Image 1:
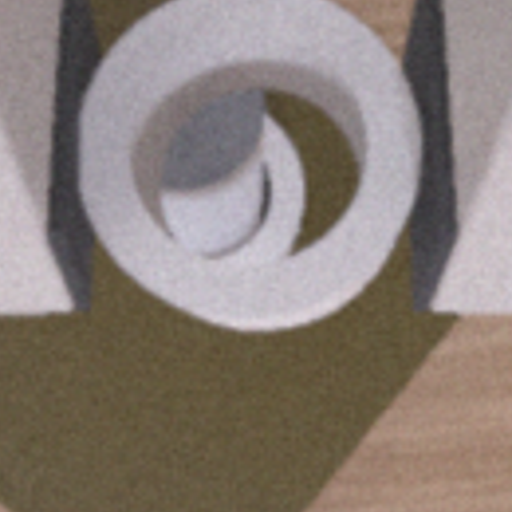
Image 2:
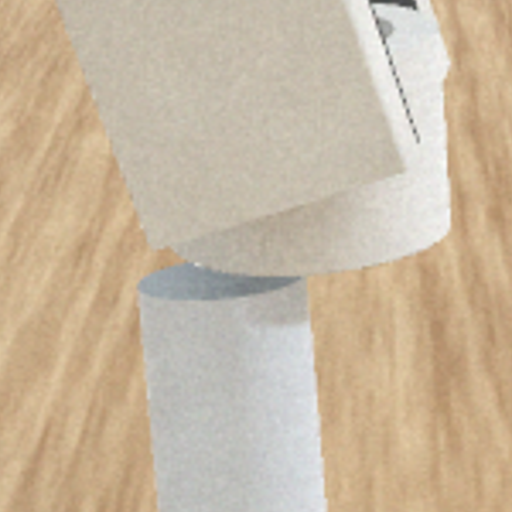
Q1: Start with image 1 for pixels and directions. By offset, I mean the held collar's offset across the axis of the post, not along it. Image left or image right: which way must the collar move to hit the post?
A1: Image left
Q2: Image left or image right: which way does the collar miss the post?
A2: Image right
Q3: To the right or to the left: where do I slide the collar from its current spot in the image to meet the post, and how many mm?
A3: To the left, 6.8 mm
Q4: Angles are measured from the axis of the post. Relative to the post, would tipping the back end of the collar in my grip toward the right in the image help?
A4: Yes
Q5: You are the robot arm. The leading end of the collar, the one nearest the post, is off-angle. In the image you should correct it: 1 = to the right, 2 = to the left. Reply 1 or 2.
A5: 2
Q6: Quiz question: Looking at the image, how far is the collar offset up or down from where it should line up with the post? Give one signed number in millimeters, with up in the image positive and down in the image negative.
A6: -7.1 mm
